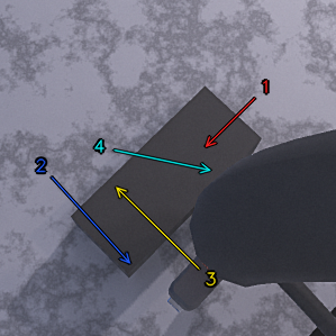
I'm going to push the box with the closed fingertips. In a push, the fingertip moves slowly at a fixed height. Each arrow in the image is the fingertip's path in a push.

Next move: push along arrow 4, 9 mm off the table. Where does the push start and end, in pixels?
From (114, 150) to (209, 170)

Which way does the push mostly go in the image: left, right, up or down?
right

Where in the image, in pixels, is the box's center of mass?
(166, 182)

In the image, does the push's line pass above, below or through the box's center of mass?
Above it

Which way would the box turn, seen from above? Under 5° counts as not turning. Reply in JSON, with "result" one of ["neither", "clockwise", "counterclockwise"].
{"result": "clockwise"}
